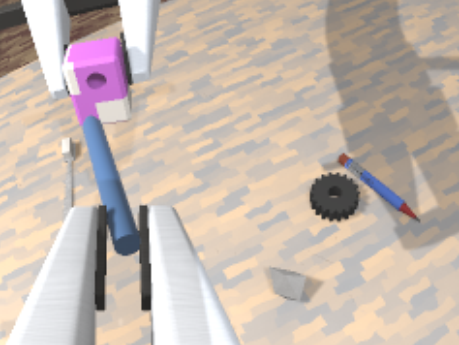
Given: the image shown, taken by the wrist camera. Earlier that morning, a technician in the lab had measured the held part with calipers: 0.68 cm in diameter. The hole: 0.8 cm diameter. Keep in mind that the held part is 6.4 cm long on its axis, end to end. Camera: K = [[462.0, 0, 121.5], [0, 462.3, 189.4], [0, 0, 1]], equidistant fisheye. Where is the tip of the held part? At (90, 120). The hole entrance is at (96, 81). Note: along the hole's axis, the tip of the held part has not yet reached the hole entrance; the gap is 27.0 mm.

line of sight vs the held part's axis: 29°
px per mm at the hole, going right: 2.5
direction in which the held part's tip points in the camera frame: [-0.19, -0.59, 0.79]
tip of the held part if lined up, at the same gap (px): (91, 121)
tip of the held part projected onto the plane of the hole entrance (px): (95, 80)

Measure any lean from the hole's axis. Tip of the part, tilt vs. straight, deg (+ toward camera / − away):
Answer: -10°

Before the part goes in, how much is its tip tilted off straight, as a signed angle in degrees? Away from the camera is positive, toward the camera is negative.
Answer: +10°

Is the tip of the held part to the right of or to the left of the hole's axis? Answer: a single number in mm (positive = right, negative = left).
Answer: -0.3

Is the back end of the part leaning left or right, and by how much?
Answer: Right, 11°

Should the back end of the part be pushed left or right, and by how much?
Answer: Left, 11°
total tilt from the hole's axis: 15°
